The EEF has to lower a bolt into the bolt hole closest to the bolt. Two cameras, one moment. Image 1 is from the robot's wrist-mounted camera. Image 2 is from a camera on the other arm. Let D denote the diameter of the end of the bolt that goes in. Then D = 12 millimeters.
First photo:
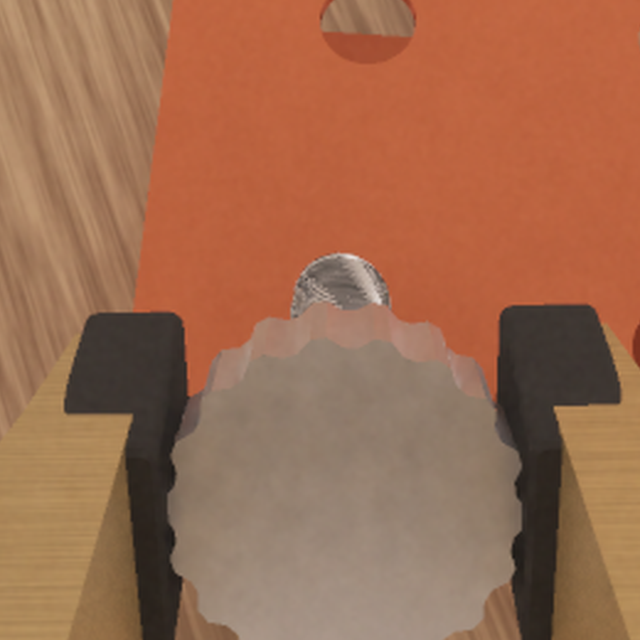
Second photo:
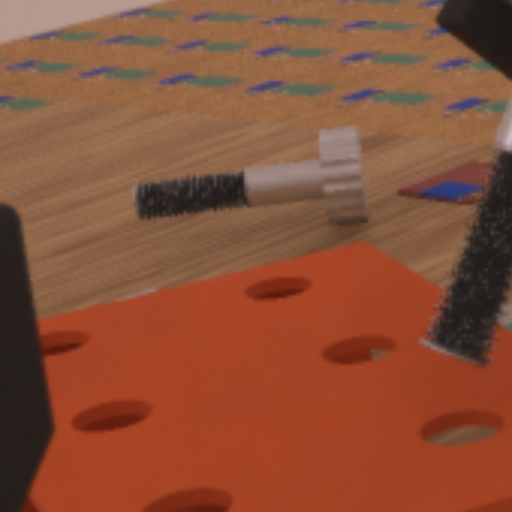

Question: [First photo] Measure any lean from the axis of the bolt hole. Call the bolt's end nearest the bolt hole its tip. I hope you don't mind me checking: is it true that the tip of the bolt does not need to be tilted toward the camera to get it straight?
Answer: No

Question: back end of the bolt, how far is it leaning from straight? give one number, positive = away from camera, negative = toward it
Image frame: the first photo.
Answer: -32°

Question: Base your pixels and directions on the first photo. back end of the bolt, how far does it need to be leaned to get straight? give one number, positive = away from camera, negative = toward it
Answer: +32°
